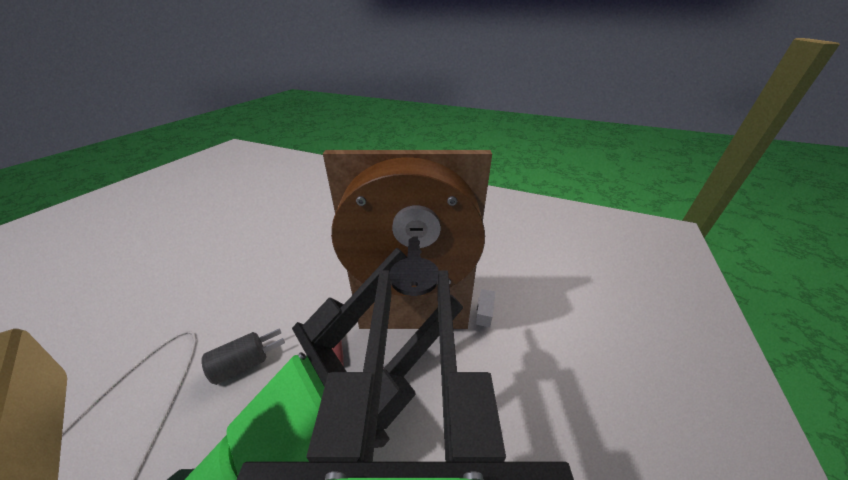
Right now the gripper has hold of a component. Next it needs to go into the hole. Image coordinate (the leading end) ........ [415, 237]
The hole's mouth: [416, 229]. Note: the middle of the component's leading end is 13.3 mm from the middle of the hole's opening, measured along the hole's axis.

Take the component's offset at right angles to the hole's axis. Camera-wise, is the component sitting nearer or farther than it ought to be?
nearer
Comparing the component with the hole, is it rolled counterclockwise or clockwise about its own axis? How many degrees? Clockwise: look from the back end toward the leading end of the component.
0°
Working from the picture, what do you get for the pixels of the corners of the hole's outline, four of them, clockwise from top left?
[409, 228], [423, 228], [423, 230], [409, 230]
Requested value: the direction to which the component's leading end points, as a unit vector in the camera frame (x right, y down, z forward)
[0.00, -0.61, 0.80]
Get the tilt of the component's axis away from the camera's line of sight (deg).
37°
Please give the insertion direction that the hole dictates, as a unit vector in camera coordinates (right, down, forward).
[0.00, -0.61, 0.80]
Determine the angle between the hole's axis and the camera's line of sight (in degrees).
35°
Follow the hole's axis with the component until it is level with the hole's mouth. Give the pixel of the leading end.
[416, 225]
